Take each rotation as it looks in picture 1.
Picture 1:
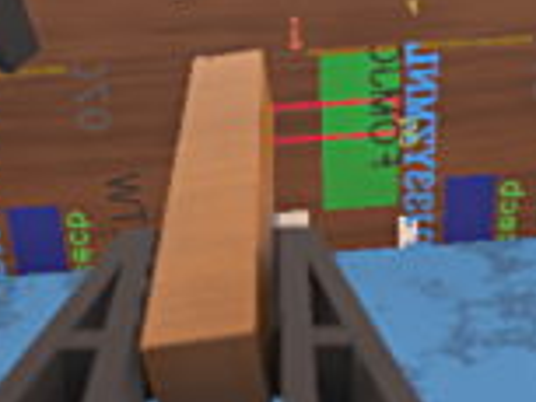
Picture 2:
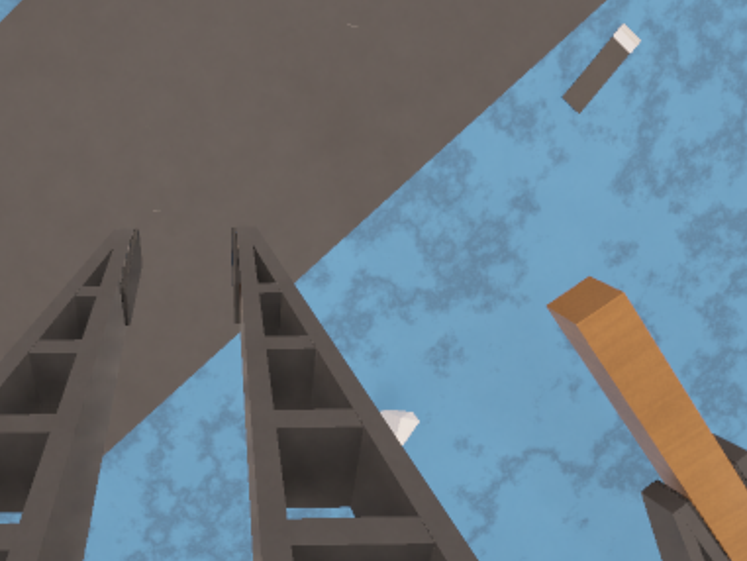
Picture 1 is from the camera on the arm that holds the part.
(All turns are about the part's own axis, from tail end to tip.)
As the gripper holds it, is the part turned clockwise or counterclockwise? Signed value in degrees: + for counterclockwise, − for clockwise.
+8
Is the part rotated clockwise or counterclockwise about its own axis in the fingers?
counterclockwise
